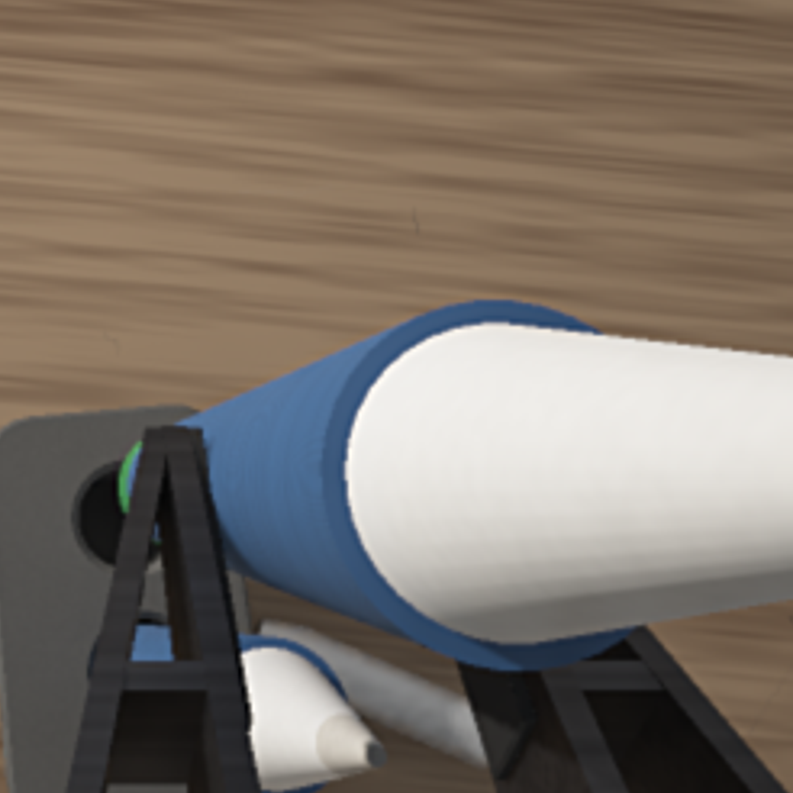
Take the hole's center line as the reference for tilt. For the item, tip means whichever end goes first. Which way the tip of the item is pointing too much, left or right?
It points too much to the right.
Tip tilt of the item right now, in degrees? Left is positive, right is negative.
-2°
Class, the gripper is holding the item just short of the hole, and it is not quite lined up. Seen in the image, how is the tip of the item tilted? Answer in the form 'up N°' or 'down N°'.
up 5°
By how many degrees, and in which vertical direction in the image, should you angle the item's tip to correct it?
5° down
